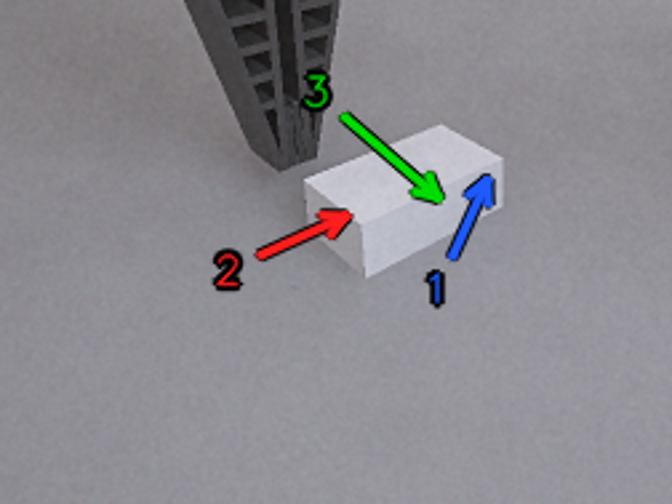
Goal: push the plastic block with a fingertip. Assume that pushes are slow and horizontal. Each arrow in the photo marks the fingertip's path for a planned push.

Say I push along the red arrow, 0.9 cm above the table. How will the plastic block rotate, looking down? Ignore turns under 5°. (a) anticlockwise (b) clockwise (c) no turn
c
